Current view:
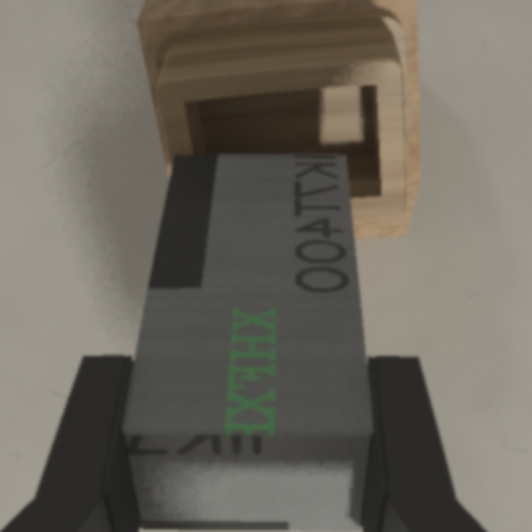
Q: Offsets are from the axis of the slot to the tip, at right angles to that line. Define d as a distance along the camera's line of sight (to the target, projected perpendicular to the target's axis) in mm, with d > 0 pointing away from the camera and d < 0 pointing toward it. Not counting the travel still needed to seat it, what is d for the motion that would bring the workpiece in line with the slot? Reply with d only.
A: -9.8

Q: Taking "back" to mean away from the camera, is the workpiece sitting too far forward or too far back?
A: too far back

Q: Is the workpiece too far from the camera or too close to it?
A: Too far from the camera, by 9.8 mm.

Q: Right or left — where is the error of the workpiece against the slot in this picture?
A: Left

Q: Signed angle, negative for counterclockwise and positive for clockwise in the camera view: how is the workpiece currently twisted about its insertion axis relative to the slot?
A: 6°
